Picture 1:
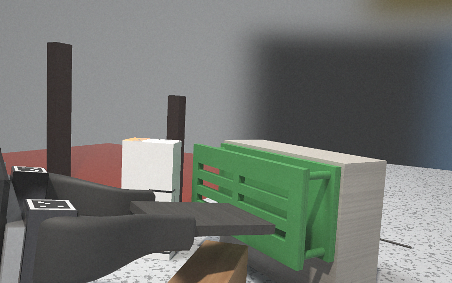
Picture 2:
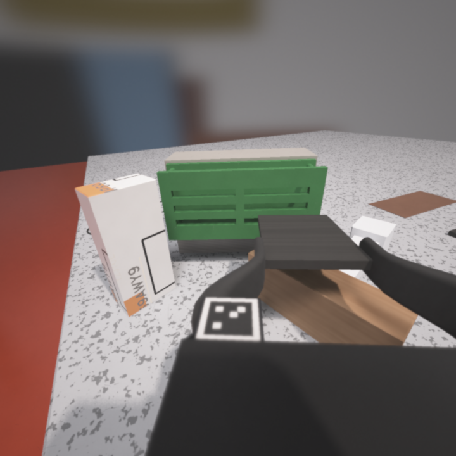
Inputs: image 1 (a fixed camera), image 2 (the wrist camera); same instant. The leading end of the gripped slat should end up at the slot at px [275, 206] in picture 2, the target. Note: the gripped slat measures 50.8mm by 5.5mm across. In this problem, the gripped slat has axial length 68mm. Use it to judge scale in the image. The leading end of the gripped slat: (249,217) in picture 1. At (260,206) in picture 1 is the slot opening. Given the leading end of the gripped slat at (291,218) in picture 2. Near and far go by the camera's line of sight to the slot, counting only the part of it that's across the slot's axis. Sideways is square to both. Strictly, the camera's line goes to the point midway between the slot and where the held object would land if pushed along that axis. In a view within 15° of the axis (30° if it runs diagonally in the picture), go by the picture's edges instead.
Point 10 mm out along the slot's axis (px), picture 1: (248,207)
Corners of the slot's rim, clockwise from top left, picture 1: (238,193), (287,211), (286,221), (237,201)
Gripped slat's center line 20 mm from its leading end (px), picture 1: (222,217)
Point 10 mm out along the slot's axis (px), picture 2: (277,211)
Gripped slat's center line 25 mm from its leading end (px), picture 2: (298,230)
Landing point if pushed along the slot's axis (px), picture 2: (287,209)
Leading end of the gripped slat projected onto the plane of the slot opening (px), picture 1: (269,214)

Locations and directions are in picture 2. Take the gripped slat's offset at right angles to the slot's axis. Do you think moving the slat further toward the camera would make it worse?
No

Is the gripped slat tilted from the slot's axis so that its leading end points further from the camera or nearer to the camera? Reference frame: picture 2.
Further

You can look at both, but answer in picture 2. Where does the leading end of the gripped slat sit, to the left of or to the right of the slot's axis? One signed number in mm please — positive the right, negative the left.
7.4

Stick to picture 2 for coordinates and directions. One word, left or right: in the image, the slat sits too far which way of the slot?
right

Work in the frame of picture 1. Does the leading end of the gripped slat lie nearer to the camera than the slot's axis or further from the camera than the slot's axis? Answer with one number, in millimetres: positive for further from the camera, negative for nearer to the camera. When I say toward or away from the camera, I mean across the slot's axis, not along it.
-8.2

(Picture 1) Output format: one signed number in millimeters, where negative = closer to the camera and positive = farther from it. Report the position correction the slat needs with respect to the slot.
8.2
